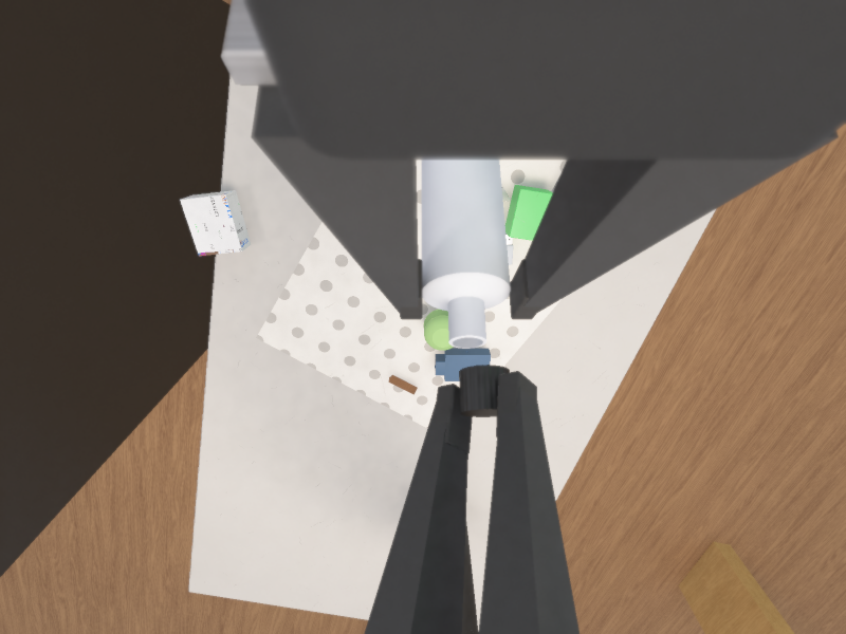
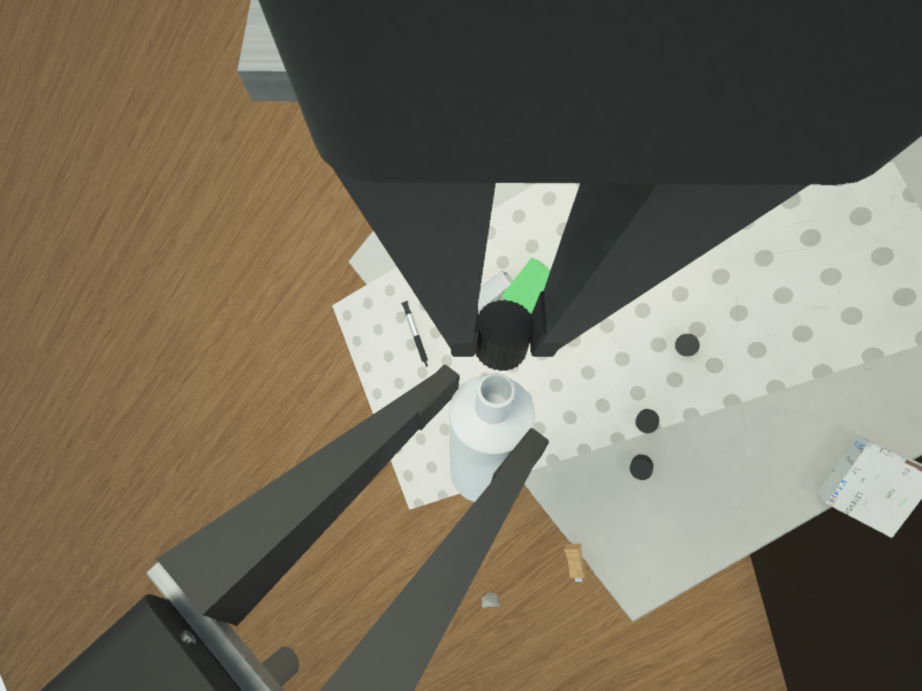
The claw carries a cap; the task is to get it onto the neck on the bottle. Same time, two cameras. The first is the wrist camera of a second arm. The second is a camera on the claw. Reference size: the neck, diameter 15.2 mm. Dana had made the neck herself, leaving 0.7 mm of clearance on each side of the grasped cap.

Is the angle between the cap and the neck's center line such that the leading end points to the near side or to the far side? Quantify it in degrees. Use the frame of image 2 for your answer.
near side, 1°

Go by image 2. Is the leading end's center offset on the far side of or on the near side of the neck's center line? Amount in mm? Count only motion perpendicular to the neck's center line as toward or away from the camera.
far side, 14.1 mm

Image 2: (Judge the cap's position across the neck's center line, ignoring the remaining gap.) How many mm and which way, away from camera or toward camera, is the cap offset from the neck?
14.1 mm away from the camera.

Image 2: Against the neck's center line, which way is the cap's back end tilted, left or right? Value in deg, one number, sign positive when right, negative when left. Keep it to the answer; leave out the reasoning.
1
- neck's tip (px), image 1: x=467, y=342
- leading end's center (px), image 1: x=484, y=371
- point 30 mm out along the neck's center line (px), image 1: x=470, y=417
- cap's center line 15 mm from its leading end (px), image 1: x=485, y=407
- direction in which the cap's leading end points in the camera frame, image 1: [0.00, -0.93, 0.37]
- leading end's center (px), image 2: x=500, y=348
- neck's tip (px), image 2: x=496, y=389
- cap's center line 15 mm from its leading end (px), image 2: x=504, y=326
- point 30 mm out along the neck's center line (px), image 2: x=503, y=350
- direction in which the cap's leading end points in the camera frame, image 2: [-0.03, 0.54, 0.84]
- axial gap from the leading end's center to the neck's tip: 8.6 mm
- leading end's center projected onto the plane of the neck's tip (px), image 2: x=498, y=358
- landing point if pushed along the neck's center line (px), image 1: x=483, y=352
